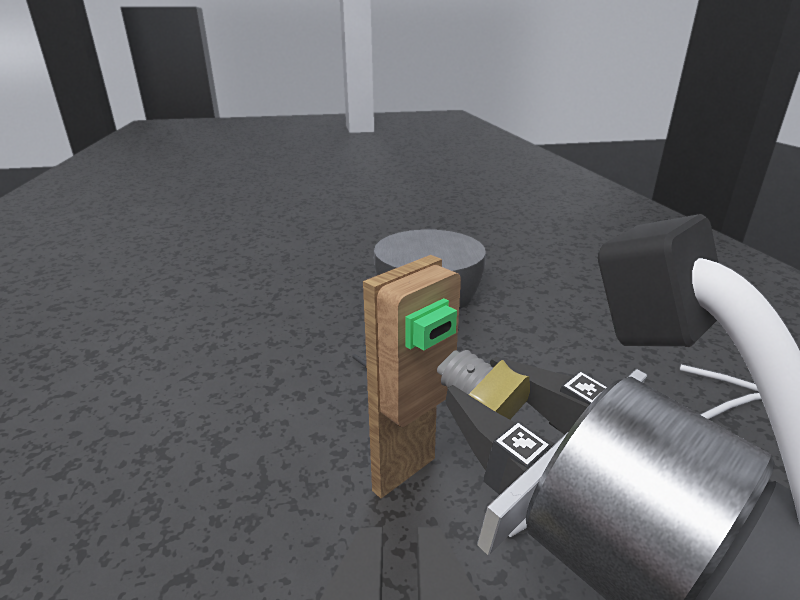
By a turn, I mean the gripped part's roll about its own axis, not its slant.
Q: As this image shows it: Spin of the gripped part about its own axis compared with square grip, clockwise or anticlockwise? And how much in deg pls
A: Anticlockwise, 23°
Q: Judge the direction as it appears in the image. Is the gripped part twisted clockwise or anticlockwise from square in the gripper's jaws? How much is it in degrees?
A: Anticlockwise, 23°
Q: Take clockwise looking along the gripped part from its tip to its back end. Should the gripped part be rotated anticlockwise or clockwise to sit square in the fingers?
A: Anticlockwise
